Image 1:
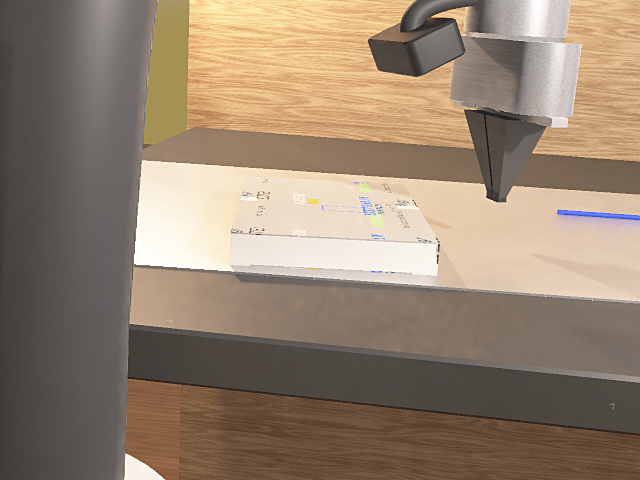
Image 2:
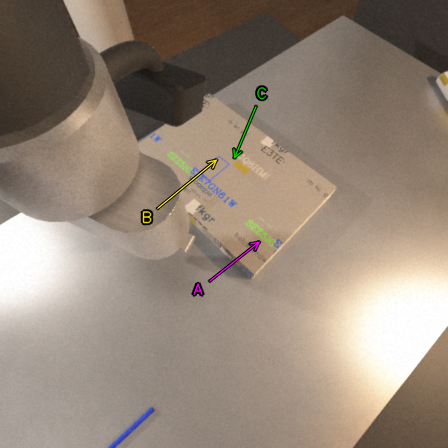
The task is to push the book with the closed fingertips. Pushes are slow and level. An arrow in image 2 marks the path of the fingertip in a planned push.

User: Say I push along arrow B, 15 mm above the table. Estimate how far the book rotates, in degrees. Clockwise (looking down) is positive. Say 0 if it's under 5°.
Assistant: 15
